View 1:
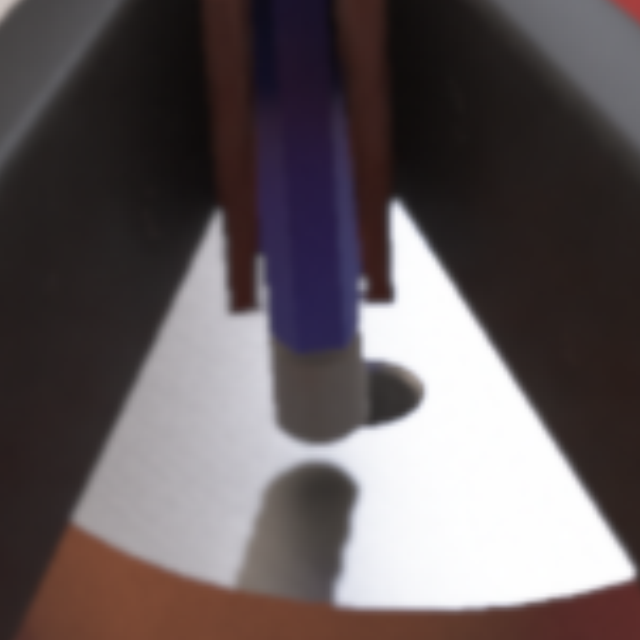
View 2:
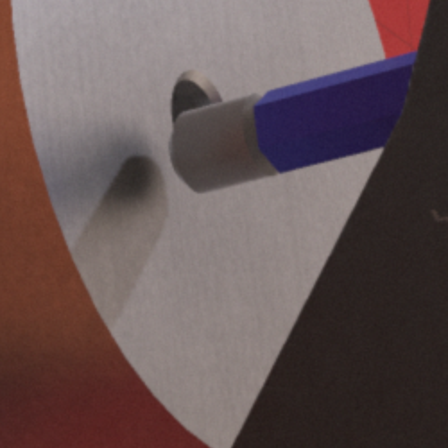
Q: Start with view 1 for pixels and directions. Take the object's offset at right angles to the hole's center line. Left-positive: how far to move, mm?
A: -3.6 mm
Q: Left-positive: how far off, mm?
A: 3.6 mm
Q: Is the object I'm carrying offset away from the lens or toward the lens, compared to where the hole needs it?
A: It's offset toward the lens.
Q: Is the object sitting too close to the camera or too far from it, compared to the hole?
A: Too close
